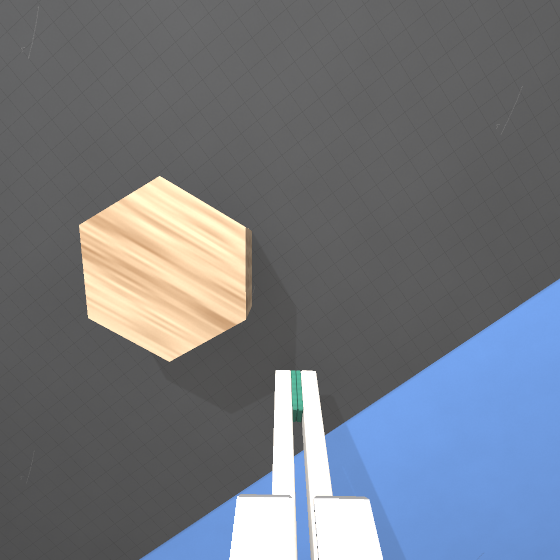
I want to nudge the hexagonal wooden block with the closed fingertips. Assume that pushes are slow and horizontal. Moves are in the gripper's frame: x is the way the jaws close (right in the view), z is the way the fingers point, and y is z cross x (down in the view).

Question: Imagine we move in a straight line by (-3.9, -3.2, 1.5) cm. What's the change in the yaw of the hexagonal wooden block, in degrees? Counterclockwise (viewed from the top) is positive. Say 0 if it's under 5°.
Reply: 0

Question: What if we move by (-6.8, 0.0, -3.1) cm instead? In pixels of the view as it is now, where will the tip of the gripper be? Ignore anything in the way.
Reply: (124, 440)

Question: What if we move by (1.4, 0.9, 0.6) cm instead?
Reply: (319, 378)

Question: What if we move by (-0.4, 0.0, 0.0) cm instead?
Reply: (286, 376)

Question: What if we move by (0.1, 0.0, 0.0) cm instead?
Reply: (297, 376)
